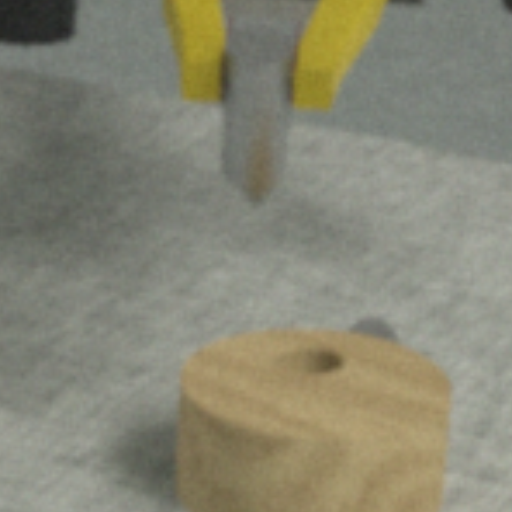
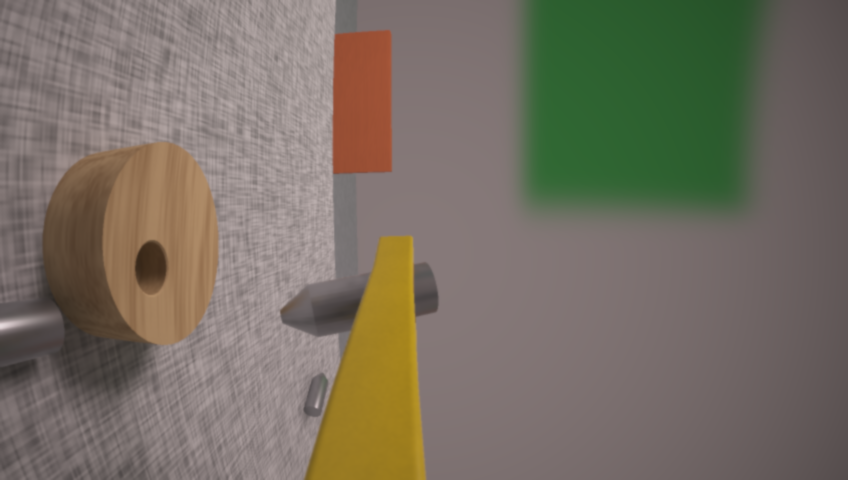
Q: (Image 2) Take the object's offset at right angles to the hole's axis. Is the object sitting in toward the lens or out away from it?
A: out

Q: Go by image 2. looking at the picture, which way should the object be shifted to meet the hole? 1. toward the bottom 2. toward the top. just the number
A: 2

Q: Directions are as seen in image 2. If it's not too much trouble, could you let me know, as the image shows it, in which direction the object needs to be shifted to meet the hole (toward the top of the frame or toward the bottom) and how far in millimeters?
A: Toward the top of the frame, 15 mm

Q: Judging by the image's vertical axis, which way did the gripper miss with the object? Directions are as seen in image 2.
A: Down

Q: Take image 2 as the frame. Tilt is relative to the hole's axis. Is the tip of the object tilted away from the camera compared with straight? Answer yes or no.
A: no

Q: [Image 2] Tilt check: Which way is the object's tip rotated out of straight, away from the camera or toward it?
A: The tip is rotated 16.9° toward the camera.

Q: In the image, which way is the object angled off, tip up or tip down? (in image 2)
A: Tip down

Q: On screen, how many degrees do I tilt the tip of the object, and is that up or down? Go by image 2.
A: 11.5°, up

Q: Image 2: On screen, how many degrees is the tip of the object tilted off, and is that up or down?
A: 11.5°, down
